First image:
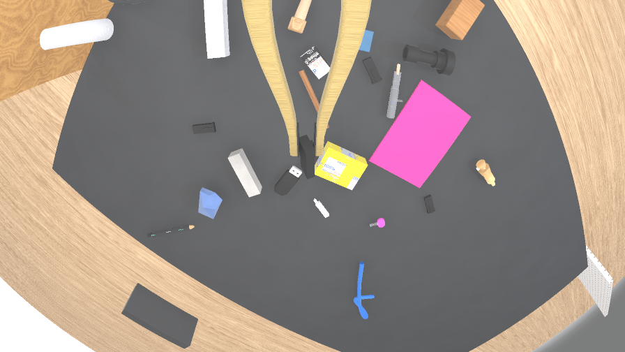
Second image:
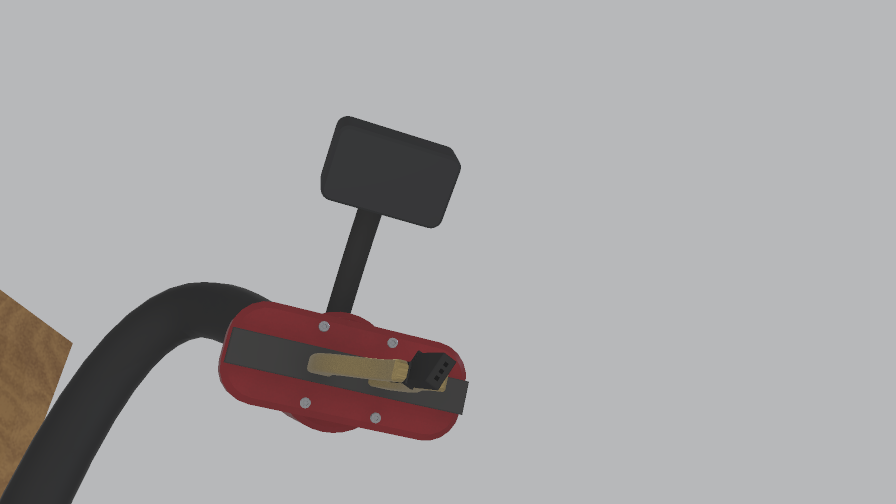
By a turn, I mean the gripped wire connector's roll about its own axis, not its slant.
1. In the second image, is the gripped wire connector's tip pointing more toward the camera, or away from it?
toward

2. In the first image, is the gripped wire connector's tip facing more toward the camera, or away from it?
away

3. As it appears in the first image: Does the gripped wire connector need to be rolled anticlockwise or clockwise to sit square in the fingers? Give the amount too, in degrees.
clockwise, 22°
